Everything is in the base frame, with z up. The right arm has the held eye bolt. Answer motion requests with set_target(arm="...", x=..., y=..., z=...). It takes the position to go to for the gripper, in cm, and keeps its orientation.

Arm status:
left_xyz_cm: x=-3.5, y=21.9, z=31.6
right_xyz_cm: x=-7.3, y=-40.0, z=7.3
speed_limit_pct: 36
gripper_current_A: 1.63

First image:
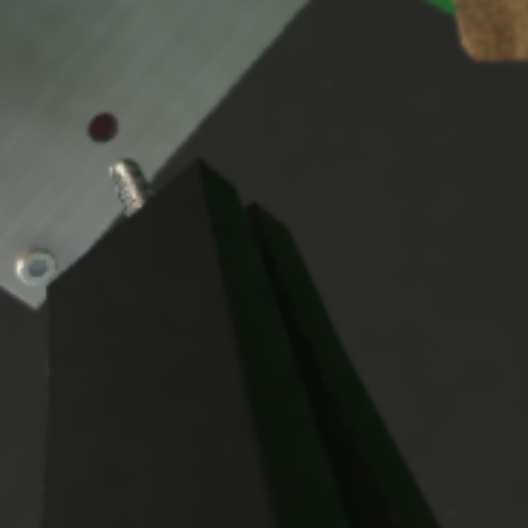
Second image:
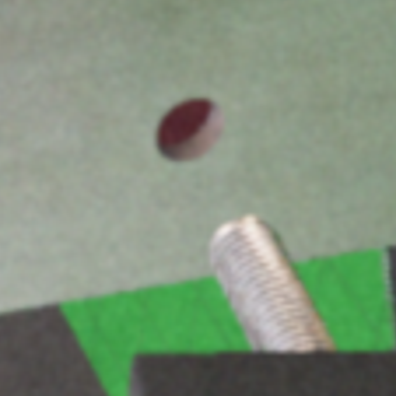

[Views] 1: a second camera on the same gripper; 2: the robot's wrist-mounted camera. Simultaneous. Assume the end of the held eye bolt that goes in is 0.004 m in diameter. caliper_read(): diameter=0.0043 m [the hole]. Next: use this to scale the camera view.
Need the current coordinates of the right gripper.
x=-7.3, y=-40.0, z=7.3
